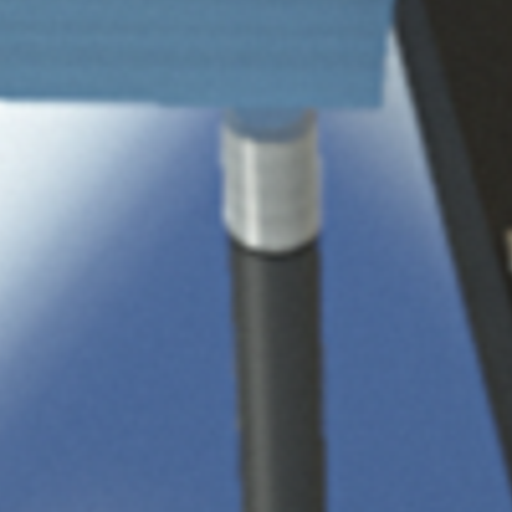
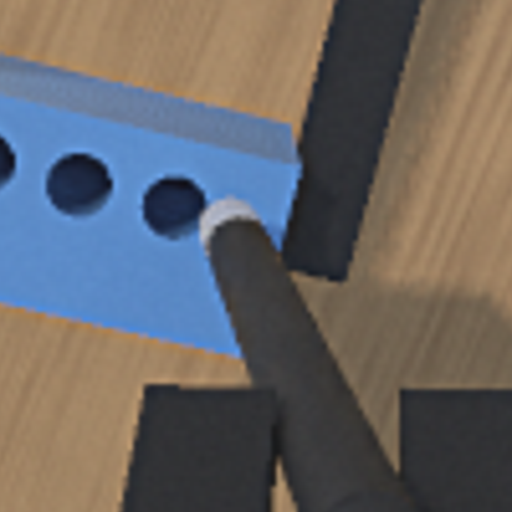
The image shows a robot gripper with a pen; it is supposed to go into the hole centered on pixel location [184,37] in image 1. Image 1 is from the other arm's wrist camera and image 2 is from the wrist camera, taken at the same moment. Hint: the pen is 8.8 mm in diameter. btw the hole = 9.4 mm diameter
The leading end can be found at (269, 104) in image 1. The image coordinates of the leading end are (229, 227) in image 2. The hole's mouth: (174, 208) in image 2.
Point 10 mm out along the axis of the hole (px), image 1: (179, 129)
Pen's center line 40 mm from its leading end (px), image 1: (281, 442)
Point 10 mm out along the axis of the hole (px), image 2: (172, 221)
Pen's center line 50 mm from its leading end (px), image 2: (269, 318)
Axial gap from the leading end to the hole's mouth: 6.8 mm
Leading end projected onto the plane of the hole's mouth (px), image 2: (229, 217)
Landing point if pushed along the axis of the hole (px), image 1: (273, 42)

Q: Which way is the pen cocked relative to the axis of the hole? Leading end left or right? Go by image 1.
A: Left

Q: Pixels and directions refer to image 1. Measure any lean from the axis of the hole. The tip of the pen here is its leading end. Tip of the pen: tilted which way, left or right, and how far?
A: 5.1° to the left

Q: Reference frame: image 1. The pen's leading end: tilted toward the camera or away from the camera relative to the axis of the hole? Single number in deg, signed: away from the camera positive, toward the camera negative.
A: 0.0

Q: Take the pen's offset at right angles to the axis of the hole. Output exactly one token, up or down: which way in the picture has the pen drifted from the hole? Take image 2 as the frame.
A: down

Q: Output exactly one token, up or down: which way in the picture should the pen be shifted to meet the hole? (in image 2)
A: up

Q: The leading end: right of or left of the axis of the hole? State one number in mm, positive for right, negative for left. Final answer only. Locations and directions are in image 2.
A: 7.9

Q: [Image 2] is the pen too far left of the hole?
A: no
